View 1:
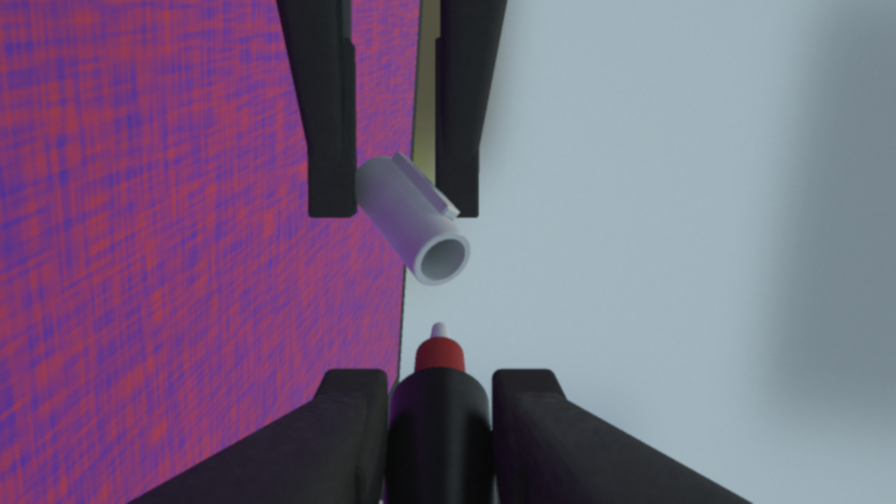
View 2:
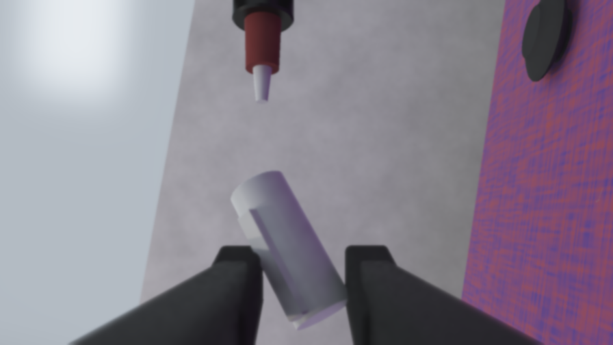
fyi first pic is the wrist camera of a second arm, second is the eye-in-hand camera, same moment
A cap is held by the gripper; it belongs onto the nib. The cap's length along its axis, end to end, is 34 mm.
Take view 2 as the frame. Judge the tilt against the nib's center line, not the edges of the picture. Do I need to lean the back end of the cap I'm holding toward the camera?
No.
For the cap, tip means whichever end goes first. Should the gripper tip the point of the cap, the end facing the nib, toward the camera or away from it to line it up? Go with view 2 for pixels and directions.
Toward the camera
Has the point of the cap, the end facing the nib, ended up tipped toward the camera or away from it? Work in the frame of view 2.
Away from it
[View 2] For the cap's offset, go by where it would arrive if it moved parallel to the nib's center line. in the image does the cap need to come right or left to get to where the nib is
right
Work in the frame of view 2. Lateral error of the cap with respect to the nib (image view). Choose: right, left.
Left
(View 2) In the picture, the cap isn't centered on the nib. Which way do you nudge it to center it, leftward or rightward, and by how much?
Rightward, 0.9 mm
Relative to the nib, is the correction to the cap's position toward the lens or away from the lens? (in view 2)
Away from the lens
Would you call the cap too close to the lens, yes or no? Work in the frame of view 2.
Yes
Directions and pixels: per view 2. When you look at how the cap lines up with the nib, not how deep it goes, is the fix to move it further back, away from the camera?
Yes
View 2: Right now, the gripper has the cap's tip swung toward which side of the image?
Left
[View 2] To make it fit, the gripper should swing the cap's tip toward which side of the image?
Right
